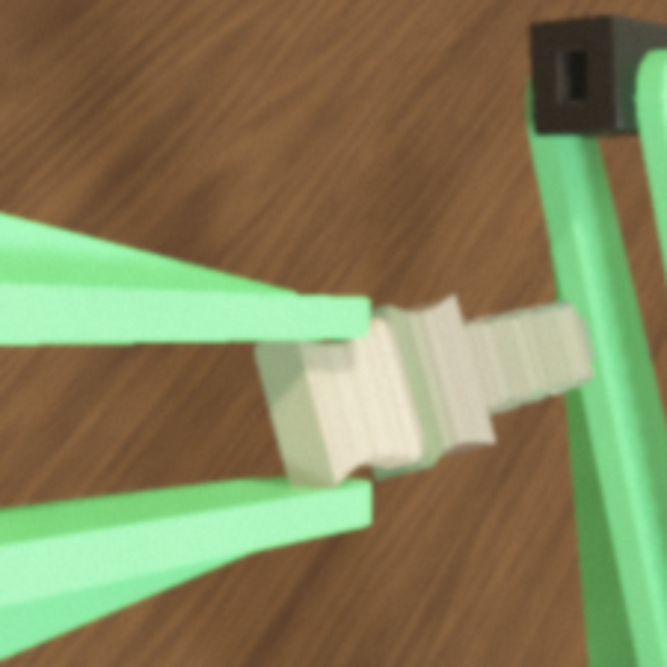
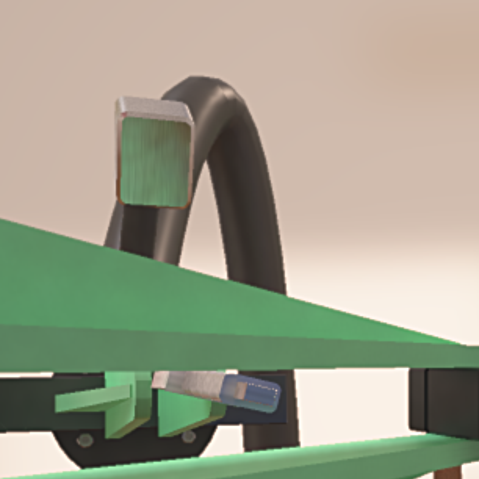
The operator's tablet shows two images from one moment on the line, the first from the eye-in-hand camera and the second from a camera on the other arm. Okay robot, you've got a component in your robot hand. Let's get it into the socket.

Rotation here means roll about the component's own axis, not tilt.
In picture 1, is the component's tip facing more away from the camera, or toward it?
away
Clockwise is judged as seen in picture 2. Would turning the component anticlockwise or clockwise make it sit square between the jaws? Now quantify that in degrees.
14.1 degrees anticlockwise
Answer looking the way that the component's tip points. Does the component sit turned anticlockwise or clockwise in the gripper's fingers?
anticlockwise
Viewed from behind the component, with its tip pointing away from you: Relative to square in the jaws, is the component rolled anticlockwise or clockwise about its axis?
anticlockwise
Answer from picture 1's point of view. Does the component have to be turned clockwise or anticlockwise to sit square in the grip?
clockwise
